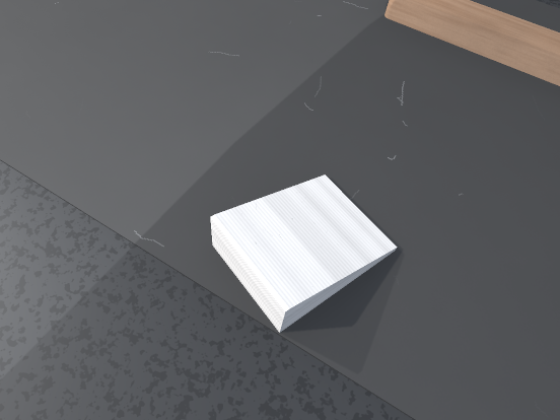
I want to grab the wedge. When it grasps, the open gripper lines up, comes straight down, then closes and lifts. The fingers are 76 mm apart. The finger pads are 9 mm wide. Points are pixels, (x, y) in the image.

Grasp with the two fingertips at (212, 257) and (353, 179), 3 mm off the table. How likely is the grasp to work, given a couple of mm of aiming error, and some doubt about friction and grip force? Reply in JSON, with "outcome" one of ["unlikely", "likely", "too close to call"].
{"outcome": "too close to call"}
